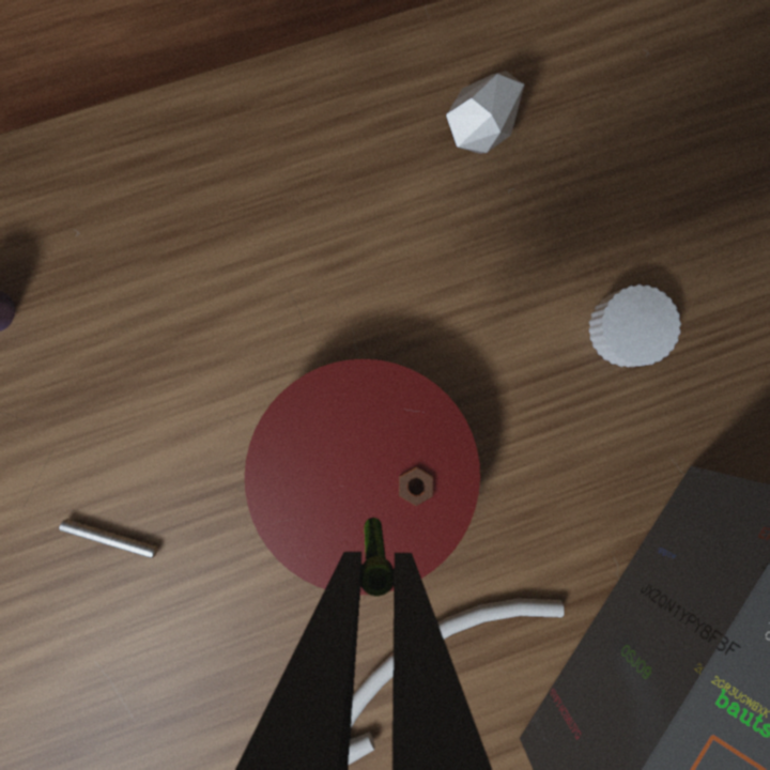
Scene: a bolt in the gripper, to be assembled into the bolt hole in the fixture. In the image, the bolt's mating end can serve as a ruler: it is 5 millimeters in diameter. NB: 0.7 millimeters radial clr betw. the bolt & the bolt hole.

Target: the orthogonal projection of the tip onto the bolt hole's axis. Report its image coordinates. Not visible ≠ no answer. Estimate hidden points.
(434, 522)
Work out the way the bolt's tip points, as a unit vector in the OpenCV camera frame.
[-0.07, -0.16, 0.98]
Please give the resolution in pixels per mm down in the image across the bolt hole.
2.6
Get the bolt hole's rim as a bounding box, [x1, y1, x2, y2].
[408, 478, 425, 495]
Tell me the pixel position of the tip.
(373, 525)
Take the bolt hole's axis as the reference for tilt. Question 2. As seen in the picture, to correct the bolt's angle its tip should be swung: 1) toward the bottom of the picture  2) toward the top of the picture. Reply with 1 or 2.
1
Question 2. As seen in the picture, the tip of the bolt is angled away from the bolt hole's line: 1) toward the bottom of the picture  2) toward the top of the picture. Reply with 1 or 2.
2
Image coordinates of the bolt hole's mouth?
(416, 486)
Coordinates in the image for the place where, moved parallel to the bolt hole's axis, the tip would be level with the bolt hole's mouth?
(371, 488)
